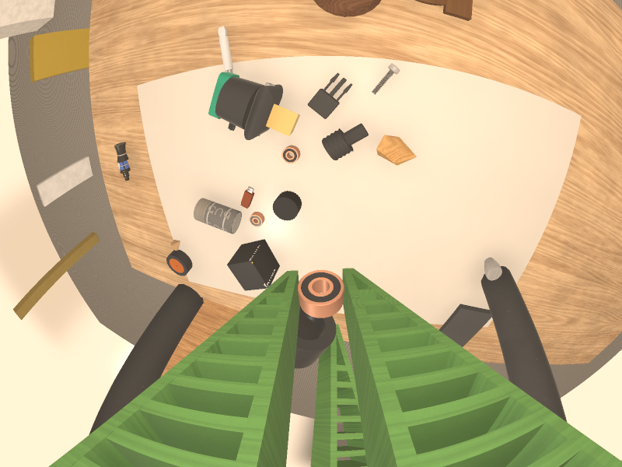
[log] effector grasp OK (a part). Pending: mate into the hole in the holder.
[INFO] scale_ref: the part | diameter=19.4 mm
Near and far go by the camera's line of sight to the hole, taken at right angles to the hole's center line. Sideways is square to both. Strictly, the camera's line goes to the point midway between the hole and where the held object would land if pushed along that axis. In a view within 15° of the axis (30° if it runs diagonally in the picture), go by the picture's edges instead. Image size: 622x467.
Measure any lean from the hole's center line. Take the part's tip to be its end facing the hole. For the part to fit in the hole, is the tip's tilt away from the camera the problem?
Yes
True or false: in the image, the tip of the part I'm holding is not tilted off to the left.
True
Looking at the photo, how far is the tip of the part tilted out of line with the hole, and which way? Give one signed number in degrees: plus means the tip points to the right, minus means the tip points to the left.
19°
